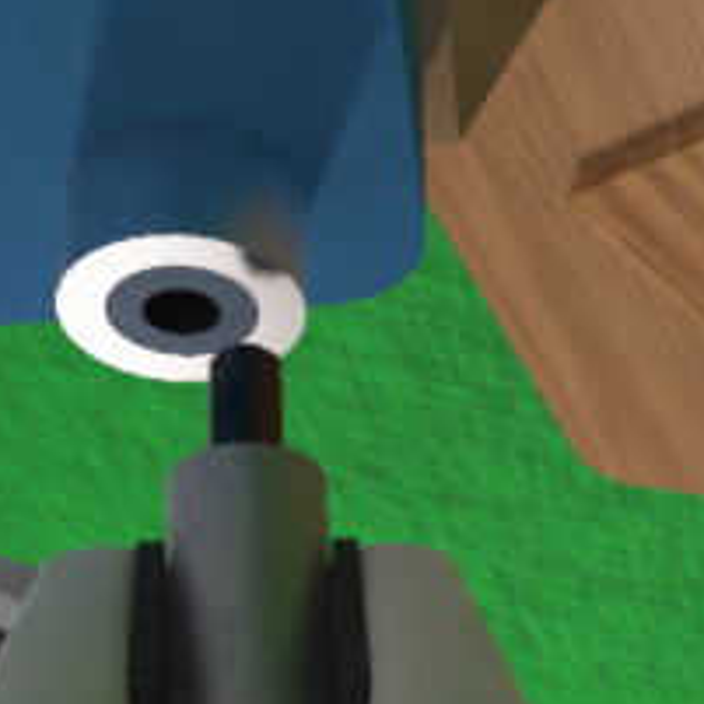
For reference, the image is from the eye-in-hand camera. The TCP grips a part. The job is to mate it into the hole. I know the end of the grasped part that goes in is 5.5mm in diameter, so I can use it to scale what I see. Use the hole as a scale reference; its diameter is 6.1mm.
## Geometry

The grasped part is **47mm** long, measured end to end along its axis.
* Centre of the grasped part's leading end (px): [245, 357]
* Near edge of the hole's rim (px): [182, 288]
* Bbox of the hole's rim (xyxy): [141, 288, 221, 335]
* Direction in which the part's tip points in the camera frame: [-0.01, -0.87, 0.50]
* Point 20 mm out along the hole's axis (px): [166, 545]
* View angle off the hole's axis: 55°
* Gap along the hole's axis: 0.4 cm
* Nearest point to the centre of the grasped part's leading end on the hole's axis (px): [179, 352]
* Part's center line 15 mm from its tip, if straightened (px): [237, 533]
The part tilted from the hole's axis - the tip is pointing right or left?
Left
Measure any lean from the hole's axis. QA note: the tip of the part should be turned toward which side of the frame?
Right
